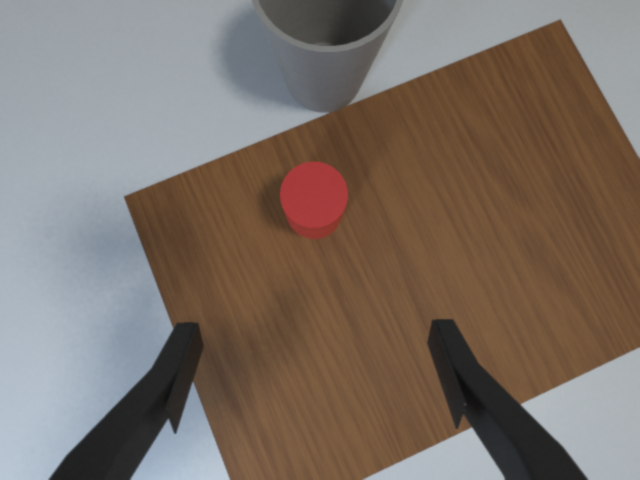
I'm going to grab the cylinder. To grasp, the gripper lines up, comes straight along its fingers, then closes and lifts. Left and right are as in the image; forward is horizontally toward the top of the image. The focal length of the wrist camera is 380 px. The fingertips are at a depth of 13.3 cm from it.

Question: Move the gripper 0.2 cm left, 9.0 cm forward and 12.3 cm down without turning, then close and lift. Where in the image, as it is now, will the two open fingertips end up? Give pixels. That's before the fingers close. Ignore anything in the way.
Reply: (255, 183) and (369, 182)

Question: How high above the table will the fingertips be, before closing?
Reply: 2.5 cm

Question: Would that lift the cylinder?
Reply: Yes.
